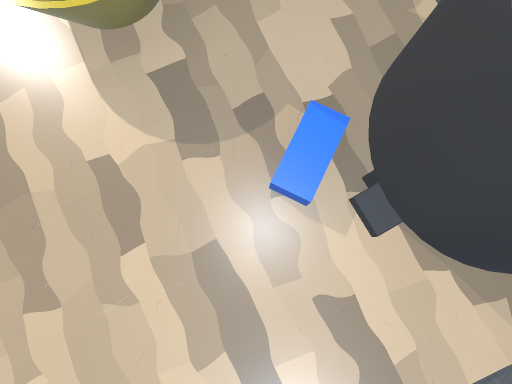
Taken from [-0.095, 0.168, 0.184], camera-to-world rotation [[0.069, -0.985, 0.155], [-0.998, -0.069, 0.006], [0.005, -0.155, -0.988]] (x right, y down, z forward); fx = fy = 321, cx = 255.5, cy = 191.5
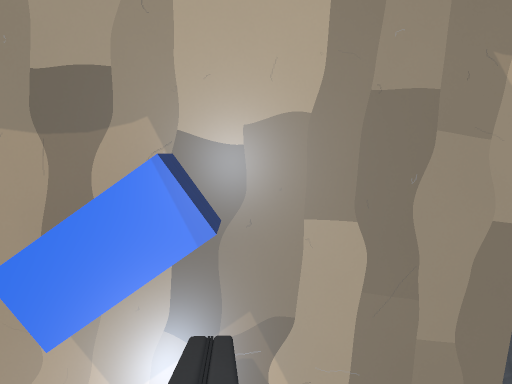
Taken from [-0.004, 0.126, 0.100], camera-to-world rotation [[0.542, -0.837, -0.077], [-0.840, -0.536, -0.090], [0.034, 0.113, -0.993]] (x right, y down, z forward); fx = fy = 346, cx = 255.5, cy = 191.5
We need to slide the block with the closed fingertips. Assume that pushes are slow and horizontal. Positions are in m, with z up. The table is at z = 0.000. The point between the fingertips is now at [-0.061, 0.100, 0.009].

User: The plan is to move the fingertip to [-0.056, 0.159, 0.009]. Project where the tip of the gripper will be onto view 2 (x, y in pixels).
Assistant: [30, 248]

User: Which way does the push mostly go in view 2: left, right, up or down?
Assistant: left

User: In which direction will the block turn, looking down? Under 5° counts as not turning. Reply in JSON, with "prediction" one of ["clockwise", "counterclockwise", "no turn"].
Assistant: {"prediction": "clockwise"}
